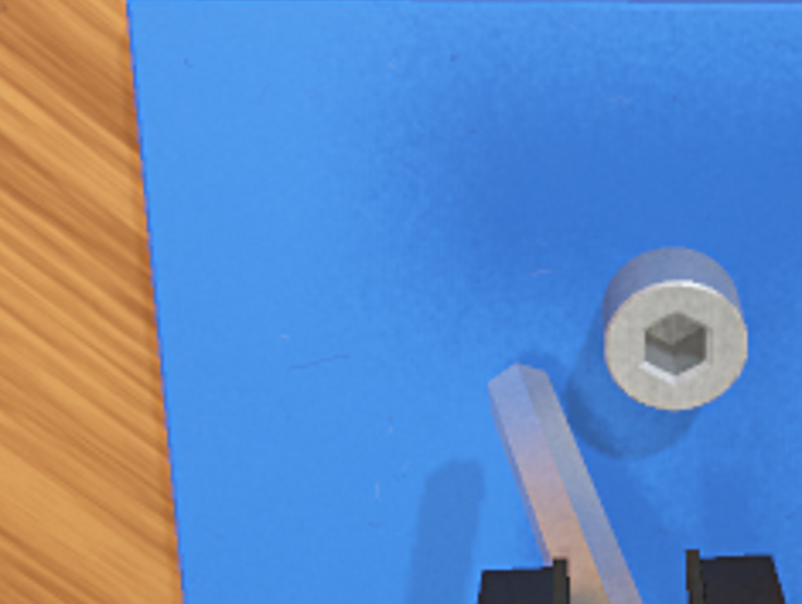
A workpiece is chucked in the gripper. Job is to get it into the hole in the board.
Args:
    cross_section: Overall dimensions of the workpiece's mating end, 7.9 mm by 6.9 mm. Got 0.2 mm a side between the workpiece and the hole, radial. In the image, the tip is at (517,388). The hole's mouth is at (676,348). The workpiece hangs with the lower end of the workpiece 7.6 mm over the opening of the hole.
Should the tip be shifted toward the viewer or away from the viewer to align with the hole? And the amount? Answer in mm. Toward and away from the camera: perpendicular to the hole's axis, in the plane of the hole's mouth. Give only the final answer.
0.5 mm toward

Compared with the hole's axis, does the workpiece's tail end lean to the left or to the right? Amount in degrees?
13.7 degrees right

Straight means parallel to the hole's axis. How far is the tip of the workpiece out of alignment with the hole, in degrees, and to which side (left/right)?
13.7 degrees, left

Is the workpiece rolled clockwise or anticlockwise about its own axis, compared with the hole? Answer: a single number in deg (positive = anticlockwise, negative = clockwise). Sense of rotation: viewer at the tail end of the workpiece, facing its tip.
4.1

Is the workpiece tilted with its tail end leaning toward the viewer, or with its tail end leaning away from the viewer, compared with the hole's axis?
Away

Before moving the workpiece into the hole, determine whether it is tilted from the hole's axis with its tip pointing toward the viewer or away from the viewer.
Toward

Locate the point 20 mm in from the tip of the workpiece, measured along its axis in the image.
(558,496)

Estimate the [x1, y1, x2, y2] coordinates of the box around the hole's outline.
[645, 318, 707, 377]

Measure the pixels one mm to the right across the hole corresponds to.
8.4

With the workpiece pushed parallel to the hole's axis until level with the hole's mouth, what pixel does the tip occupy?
(518,358)
